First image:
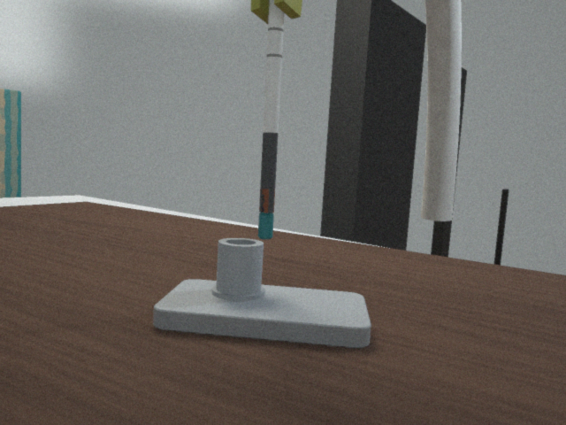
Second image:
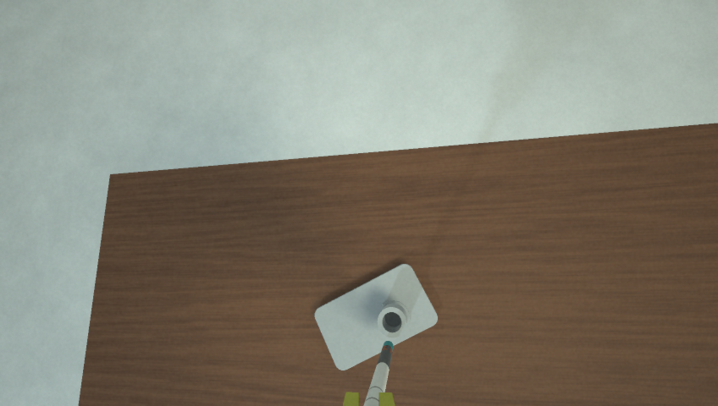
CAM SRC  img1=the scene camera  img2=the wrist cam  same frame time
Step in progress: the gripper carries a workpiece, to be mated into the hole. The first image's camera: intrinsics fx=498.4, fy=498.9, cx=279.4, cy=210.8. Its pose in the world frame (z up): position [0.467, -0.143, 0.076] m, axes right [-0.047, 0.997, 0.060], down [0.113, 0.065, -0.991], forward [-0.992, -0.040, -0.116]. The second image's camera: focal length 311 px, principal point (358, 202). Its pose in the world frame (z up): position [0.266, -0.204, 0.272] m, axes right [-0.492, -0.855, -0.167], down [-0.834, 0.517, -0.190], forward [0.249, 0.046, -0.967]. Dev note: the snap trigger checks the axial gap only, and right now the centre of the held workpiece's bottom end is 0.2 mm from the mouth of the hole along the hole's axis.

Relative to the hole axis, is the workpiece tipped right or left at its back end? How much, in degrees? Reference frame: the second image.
Right, 1°
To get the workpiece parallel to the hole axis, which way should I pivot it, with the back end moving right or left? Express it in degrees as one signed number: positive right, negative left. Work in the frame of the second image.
-1
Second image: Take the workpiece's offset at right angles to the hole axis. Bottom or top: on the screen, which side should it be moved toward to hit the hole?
top
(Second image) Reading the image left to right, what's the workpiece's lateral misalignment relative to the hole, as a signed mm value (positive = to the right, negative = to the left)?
-3 mm
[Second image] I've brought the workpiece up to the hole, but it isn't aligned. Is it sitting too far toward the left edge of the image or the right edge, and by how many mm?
The left edge, 3 mm
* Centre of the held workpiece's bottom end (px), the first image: (265, 238)
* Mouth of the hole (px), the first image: (241, 242)
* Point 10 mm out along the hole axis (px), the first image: (242, 220)
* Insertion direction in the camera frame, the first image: [-0.06, 0.99, 0.12]
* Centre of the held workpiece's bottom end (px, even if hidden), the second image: (388, 345)
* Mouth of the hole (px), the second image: (391, 322)
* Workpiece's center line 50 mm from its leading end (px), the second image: (382, 368)
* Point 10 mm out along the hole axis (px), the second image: (390, 324)
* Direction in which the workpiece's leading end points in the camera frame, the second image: [0.16, 0.19, 0.97]
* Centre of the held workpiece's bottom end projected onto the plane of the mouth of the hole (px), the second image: (388, 345)
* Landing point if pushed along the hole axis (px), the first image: (265, 239)
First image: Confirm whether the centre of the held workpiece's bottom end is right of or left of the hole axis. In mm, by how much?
Right, 11 mm
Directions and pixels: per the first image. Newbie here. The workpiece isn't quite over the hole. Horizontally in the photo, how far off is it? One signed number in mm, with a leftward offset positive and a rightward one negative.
-11 mm
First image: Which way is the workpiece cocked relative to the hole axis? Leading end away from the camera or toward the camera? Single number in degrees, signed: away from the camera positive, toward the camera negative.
0
